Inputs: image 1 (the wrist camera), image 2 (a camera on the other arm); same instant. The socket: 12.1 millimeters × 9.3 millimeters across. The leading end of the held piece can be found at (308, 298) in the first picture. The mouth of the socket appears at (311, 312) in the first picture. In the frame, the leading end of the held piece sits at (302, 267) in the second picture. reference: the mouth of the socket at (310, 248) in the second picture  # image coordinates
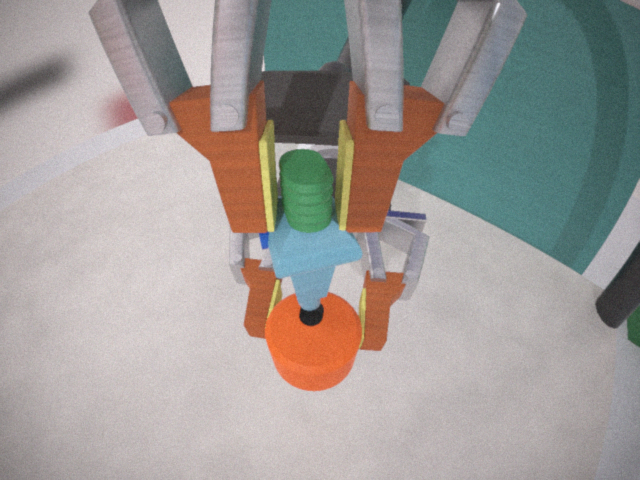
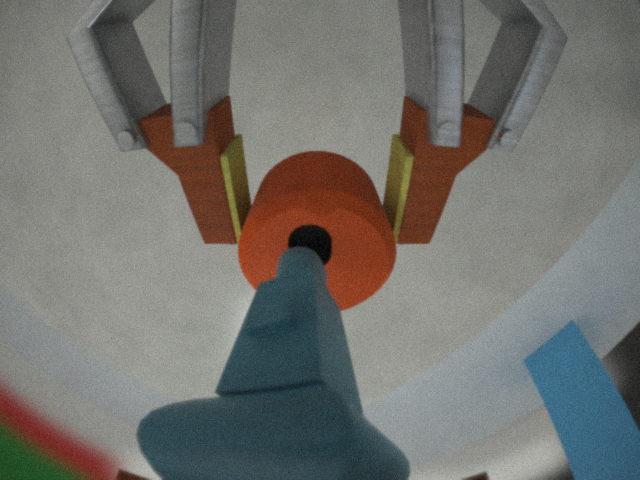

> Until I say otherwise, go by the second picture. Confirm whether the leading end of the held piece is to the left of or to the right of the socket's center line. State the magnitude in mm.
1.3 mm left

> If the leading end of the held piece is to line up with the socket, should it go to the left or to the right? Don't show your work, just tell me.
right

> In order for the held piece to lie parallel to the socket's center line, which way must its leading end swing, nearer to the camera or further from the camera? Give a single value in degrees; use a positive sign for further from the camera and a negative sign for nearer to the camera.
0

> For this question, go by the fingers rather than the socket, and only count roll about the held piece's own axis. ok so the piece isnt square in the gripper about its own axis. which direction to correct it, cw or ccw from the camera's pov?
cw

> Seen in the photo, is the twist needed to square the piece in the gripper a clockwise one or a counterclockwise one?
It's a clockwise twist.

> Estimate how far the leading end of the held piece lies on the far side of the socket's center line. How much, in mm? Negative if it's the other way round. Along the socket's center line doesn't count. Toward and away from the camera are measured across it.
-1.3

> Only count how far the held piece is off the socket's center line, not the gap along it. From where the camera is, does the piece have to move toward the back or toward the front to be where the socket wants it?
back

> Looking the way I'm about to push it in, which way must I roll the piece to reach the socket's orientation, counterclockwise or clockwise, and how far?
Clockwise, 24°.
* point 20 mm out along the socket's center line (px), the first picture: (310, 282)
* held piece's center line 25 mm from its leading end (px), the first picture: (307, 253)
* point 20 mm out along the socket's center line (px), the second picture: (307, 324)
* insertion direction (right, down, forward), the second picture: [0.00, -0.55, 0.83]
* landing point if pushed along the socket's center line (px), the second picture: (304, 243)
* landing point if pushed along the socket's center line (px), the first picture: (308, 309)
